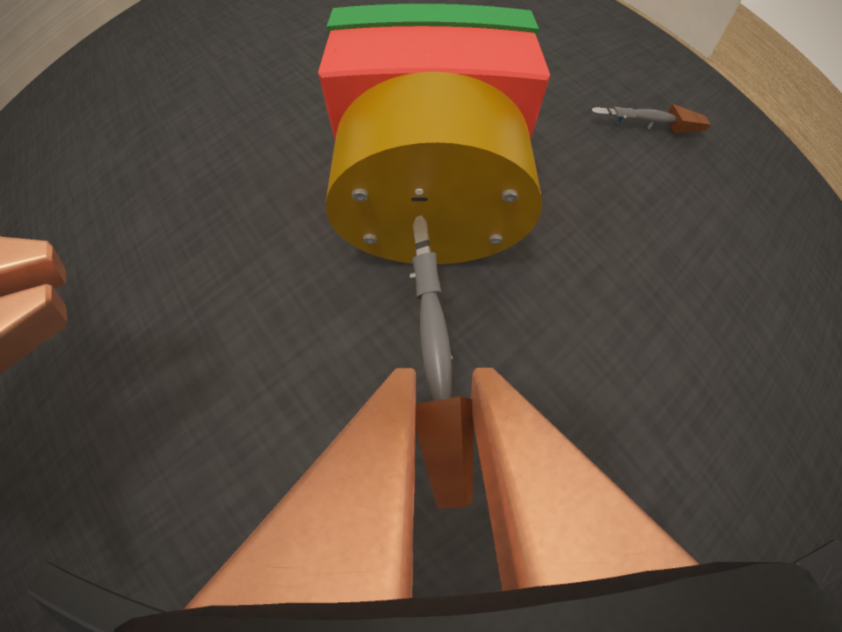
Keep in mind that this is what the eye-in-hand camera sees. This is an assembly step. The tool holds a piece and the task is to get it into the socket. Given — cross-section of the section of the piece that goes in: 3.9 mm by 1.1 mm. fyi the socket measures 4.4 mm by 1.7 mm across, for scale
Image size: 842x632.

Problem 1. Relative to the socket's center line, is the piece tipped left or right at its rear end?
Right

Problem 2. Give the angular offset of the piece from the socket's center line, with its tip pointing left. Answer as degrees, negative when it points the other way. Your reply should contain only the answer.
6

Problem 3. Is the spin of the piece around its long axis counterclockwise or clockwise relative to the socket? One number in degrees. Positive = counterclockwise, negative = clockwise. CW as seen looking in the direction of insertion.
25

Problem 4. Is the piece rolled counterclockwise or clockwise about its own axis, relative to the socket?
Counterclockwise

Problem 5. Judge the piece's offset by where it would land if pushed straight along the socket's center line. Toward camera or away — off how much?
4 mm away from the camera.

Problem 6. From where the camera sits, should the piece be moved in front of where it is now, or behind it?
in front

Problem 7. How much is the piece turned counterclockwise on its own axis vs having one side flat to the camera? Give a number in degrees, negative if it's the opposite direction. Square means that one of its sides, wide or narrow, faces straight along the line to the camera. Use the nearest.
21

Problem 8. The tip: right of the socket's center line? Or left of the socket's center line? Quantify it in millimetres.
0 mm

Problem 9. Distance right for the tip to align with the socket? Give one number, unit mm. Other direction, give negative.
0

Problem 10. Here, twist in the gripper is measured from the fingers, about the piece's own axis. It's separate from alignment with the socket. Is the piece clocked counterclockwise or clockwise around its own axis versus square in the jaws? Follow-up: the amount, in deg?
25° counterclockwise

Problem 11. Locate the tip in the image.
(418, 216)

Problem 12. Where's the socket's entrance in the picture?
(419, 199)

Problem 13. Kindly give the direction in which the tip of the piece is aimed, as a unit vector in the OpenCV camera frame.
[-0.11, -0.93, 0.35]

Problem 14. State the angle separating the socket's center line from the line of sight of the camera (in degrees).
54

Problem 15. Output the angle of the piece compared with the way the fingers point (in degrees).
49

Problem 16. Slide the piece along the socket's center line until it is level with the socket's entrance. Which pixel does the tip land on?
(418, 208)

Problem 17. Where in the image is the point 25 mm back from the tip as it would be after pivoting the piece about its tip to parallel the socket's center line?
(418, 305)
